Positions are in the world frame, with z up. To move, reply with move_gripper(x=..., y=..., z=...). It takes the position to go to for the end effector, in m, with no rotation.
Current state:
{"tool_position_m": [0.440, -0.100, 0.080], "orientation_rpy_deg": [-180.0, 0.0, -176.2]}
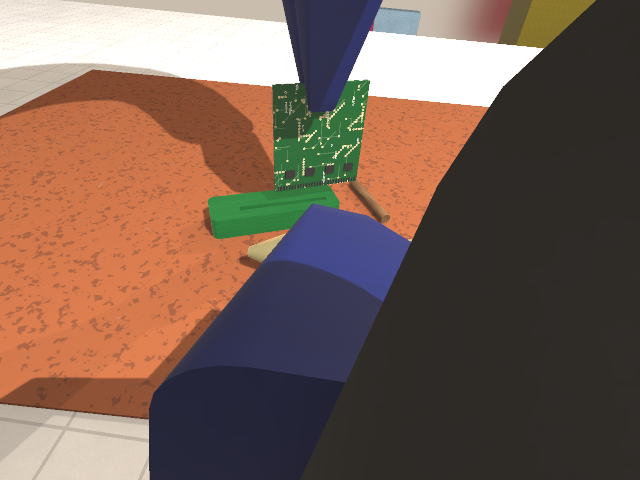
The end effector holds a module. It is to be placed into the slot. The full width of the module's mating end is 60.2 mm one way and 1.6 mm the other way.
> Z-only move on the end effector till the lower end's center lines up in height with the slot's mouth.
move_gripper(x=0.440, y=-0.100, z=0.069)
